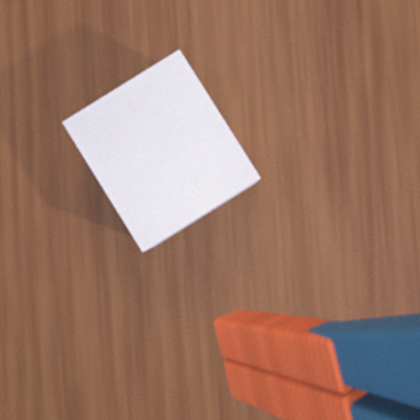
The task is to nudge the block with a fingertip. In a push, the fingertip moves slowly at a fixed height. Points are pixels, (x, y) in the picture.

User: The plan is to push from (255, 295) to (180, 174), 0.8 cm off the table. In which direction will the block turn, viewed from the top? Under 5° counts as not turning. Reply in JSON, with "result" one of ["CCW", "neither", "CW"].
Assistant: {"result": "neither"}
